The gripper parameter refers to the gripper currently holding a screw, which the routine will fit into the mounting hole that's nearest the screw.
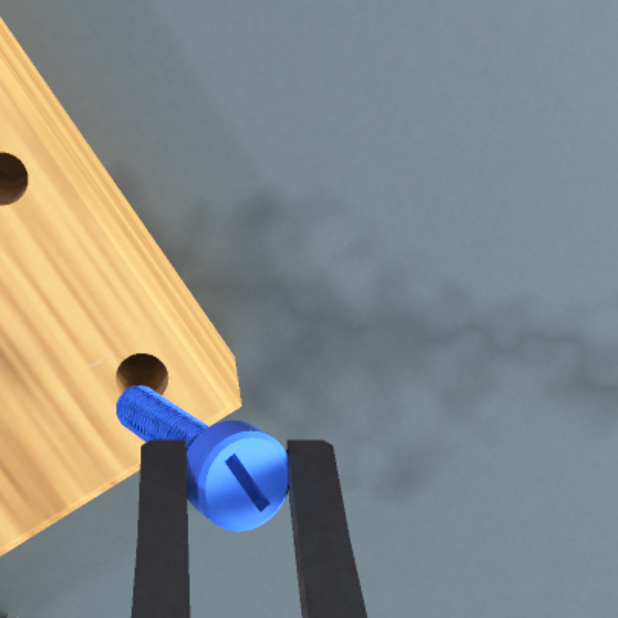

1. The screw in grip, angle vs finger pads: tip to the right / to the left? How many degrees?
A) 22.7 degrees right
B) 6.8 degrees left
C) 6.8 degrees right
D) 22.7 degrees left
D
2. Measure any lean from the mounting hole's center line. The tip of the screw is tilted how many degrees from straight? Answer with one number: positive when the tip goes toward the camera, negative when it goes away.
-6.1°
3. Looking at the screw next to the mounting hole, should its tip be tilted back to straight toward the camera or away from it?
Its tip should be tilted back toward the camera.
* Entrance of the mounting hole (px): (142, 378)
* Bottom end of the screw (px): (136, 406)
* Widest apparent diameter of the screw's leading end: 45 px
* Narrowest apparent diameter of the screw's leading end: 39 px
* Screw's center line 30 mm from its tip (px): (236, 475)
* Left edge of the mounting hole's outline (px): (115, 377)
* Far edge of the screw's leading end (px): (136, 428)
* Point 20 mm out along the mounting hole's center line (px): (140, 434)
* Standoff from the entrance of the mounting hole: 11.0 mm
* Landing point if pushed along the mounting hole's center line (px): (137, 377)
